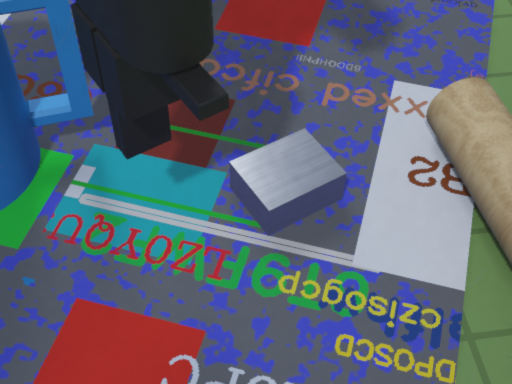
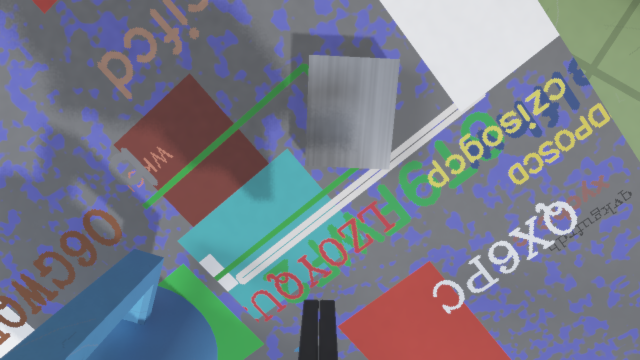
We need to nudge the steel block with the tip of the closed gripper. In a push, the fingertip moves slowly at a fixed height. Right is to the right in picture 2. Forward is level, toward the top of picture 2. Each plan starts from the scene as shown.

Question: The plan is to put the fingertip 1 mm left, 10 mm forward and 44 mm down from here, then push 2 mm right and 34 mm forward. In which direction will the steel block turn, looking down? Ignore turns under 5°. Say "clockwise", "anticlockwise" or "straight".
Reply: clockwise

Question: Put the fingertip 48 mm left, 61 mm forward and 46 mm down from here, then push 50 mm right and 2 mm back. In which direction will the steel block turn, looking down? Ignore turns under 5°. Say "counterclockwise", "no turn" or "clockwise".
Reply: no turn

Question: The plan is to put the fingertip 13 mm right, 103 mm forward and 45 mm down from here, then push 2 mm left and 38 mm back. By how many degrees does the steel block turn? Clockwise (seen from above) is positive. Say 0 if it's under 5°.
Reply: 0

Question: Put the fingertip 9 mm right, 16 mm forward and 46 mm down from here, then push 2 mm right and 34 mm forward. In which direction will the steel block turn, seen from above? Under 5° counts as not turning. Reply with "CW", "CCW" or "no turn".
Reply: no turn

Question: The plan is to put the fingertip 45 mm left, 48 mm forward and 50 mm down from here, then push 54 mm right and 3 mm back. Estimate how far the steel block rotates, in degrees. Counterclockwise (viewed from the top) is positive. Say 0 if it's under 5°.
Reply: 24

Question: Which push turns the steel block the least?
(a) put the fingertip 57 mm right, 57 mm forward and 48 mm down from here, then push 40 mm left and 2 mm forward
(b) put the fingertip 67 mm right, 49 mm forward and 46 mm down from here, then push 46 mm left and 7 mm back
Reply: (a)
